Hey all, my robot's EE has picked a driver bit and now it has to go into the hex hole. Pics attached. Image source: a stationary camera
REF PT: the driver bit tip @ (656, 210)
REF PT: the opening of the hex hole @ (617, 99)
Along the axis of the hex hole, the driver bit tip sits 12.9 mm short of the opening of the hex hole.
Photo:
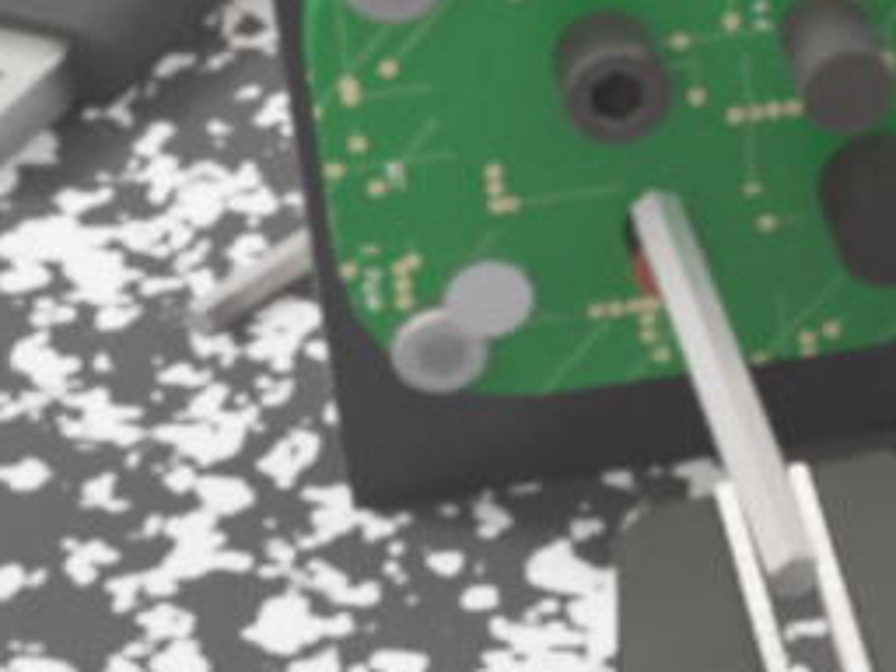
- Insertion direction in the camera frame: [-0.20, -0.69, 0.70]
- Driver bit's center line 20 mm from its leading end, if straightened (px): (723, 420)
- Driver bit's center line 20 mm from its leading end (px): (736, 422)
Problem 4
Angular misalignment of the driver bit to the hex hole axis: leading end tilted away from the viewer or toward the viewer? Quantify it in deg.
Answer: 1 degree toward
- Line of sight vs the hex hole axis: 32 degrees
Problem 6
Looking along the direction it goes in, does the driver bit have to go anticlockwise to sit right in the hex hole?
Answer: No
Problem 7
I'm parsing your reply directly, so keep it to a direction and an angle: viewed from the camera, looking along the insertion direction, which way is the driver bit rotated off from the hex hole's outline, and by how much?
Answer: counterclockwise 8°
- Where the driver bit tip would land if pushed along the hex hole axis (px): (617, 90)
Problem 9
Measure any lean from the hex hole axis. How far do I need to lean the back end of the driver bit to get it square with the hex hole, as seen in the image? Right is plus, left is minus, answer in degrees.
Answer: -2°
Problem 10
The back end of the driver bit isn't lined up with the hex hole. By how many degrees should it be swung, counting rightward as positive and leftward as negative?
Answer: -2°
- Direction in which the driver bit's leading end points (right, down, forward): [-0.24, -0.69, 0.69]
